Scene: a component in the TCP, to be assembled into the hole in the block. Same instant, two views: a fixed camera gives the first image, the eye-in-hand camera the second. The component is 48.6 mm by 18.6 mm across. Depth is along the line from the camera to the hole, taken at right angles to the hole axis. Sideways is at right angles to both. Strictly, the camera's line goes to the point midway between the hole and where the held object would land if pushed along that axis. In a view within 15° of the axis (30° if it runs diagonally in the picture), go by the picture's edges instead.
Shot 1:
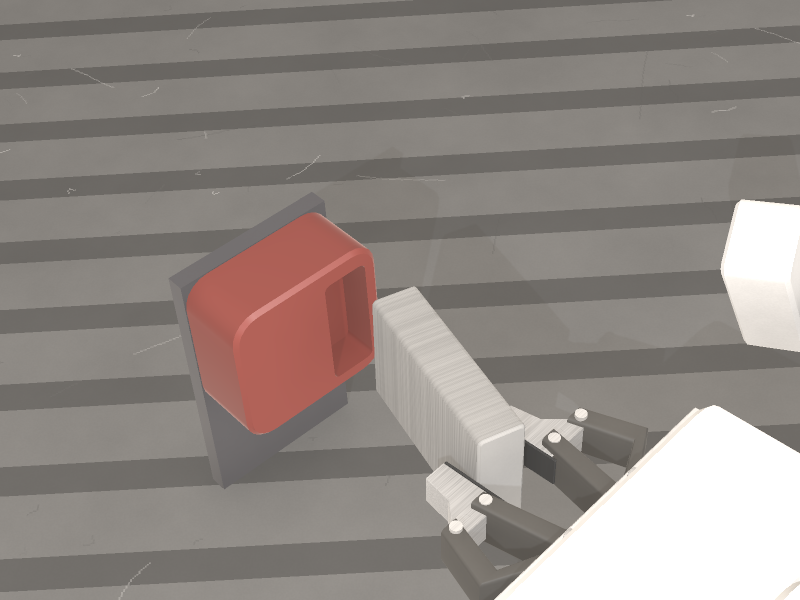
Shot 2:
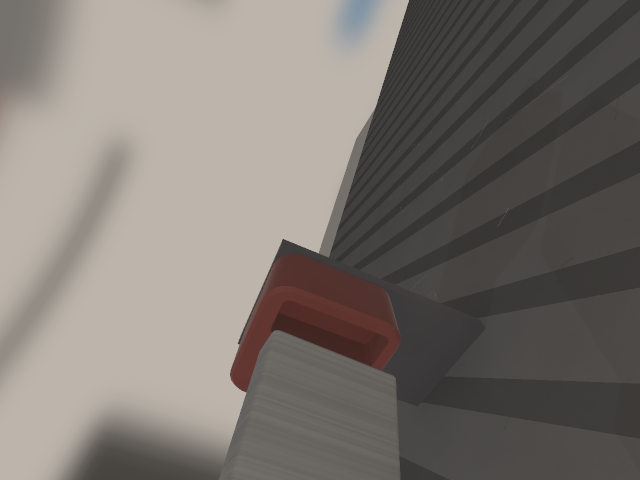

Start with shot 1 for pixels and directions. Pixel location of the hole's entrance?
(349, 322)
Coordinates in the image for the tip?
(395, 338)
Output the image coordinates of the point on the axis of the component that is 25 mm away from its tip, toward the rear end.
(426, 380)
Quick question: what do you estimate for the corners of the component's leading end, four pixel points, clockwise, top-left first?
(373, 301), (413, 286), (415, 374), (377, 389)
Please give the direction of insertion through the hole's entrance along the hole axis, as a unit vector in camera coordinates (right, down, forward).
[-0.67, -0.50, 0.55]
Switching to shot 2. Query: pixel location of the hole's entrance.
(330, 335)
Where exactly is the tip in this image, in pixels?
(327, 363)
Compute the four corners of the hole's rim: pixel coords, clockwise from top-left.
(285, 298), (391, 338), (370, 368), (268, 332)
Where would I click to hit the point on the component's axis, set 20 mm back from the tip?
(320, 419)
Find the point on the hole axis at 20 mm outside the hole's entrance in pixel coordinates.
(330, 371)
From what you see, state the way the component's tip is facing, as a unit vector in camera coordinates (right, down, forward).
[0.14, -0.63, 0.77]
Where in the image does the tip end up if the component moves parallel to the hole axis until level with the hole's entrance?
(327, 325)
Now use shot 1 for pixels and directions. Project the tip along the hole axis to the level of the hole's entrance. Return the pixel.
(358, 310)
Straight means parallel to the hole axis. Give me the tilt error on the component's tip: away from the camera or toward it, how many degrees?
Away from the camera, 8°
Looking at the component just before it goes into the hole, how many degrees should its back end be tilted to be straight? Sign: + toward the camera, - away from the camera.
-8°
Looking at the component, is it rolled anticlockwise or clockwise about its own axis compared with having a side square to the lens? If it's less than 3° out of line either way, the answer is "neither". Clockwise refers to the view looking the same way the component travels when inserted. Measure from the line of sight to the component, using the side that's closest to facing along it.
clockwise
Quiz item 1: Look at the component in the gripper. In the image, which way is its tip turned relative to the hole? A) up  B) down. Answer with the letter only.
A
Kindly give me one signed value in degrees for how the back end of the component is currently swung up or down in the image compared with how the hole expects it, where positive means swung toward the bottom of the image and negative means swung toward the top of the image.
+12°
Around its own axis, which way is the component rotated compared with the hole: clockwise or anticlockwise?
clockwise
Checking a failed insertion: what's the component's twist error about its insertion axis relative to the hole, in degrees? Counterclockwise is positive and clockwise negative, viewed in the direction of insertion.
-2°
